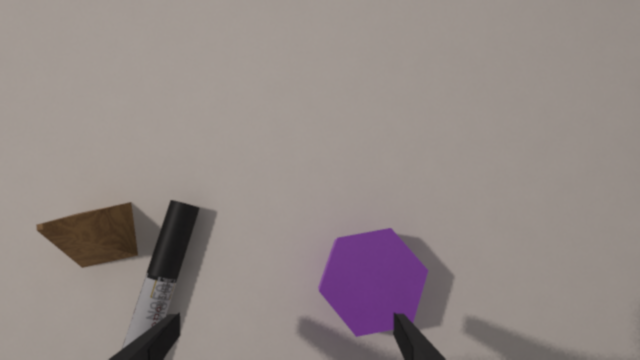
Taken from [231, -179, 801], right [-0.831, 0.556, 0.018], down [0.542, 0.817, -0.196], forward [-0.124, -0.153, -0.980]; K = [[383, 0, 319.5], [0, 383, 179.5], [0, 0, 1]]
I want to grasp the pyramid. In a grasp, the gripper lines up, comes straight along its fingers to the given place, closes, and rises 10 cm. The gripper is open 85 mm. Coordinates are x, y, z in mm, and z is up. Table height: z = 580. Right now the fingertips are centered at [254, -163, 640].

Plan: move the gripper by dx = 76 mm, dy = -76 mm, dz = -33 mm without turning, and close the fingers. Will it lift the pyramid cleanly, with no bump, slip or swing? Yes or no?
No

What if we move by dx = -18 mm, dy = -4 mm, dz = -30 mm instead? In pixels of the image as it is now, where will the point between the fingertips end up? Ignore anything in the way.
[318, 283]

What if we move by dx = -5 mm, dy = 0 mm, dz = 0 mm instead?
[298, 315]

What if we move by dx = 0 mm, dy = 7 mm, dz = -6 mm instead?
[297, 335]
